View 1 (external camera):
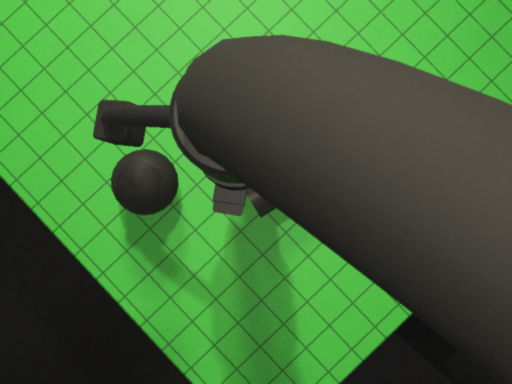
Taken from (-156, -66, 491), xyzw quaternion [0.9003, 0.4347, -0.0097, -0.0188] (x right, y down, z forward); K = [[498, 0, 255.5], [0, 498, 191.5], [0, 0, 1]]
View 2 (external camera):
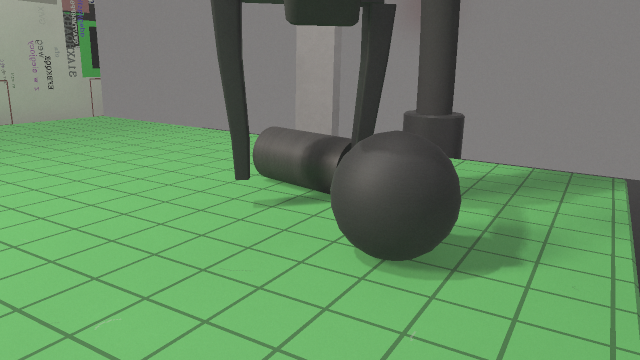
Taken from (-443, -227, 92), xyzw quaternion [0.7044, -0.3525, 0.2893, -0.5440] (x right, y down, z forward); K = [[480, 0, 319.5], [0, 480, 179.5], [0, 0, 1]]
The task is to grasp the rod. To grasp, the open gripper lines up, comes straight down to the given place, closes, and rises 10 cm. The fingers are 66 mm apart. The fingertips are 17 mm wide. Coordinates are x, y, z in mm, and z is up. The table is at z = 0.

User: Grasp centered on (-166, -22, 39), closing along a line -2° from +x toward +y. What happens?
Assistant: It slips out as the fingers close.
